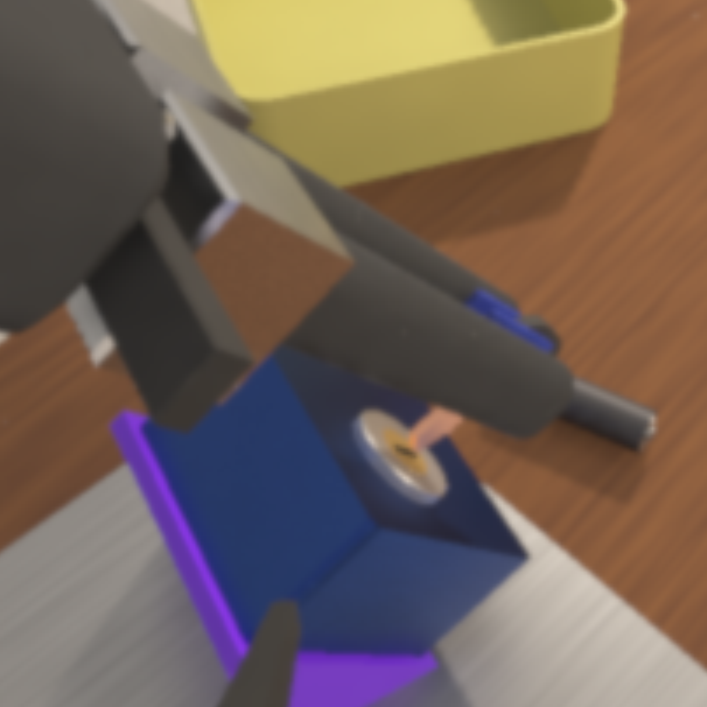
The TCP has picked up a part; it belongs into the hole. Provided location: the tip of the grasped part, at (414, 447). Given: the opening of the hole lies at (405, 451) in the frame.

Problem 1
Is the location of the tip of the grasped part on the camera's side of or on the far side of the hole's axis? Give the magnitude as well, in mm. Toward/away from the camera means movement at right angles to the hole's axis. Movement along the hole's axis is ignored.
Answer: Can't tell exactly from this view: probably between 8.0 mm to the camera's side and 3.0 mm to the far side. I'd look again from closer, or from another side.
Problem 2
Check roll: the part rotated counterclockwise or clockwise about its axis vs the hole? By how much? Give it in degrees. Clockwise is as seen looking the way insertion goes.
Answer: Can't tell exactly from this view: somewhere between 12° clockwise and 33° counterclockwise. I'd look again from closer, or from another side.
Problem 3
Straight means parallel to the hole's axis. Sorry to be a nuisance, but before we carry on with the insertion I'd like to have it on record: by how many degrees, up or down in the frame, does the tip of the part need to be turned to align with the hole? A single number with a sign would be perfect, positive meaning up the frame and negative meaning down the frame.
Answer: -3°
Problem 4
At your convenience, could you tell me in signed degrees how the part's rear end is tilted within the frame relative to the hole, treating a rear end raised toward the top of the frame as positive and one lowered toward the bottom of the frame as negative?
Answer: -3°
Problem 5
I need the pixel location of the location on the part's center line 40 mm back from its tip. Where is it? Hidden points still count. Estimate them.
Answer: (542, 333)
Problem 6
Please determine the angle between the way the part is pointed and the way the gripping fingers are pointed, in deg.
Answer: 95°
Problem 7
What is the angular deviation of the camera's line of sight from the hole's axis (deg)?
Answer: 71°
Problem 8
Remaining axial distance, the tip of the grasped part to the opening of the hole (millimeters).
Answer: 3.7 mm
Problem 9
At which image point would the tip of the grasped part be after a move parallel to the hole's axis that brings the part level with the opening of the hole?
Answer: (403, 458)
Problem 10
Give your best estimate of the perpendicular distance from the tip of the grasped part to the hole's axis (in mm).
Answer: 4.6 mm
